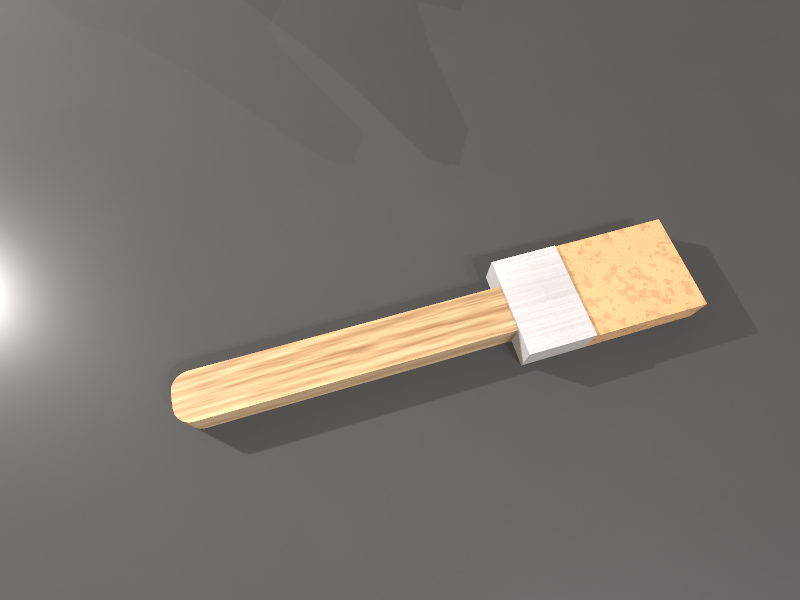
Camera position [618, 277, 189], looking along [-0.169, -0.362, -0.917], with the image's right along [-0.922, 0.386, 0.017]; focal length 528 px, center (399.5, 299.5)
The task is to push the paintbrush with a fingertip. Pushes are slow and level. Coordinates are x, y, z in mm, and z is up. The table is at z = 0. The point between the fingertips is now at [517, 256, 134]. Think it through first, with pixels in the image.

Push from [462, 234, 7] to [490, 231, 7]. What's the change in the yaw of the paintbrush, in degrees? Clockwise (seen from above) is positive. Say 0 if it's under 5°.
Center of mass: [484, 319]
Path: [711, 253] to [648, 271]
Looking along the push, its line passes 1 mm right of the center of mass.
That leaves almost no lever to turn it.
Answer: 0
